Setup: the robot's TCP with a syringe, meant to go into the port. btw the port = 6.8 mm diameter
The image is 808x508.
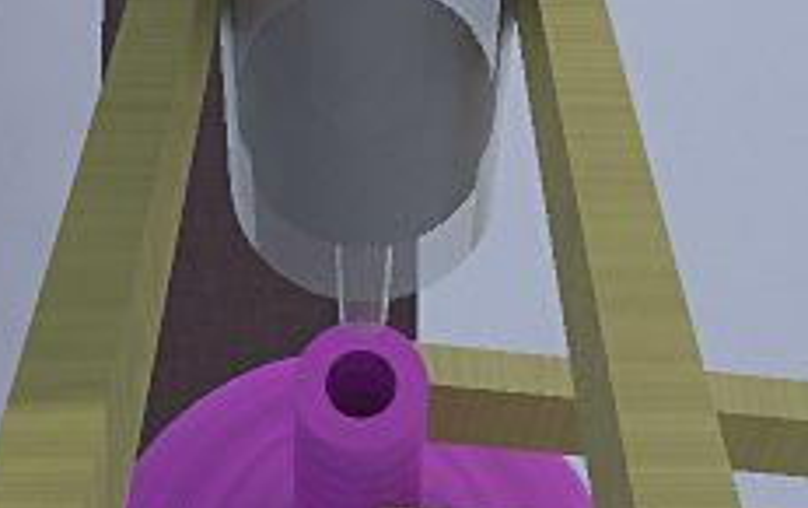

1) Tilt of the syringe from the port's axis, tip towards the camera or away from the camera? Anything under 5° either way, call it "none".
away
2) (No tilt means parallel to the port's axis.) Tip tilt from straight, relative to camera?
7° away from the camera.
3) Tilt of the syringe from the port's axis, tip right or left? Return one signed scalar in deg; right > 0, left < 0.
1
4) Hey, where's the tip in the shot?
x=362, y=313
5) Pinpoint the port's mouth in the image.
x=361, y=383
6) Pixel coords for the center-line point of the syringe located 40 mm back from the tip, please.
x=366, y=45
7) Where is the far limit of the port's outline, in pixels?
x=362, y=349
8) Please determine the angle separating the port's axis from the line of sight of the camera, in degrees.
33°
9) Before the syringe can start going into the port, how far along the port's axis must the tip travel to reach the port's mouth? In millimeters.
10.4 mm
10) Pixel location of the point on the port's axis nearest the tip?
x=363, y=313
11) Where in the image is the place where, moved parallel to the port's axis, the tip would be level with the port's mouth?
x=360, y=383
